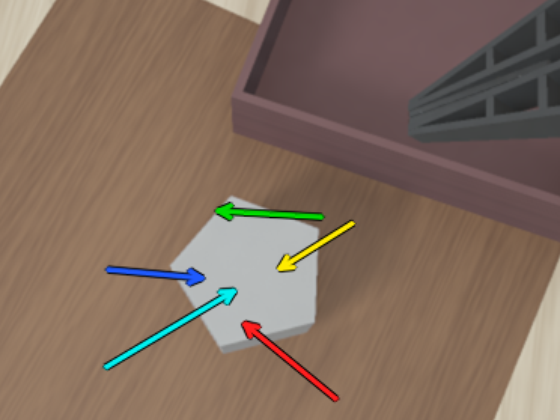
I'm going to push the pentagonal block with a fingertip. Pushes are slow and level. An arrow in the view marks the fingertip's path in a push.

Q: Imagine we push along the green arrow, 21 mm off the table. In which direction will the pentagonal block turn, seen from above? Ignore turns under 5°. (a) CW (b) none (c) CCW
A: c

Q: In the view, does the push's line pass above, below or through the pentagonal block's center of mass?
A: Above it

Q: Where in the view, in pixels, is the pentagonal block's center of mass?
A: (250, 279)

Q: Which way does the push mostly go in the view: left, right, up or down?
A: left
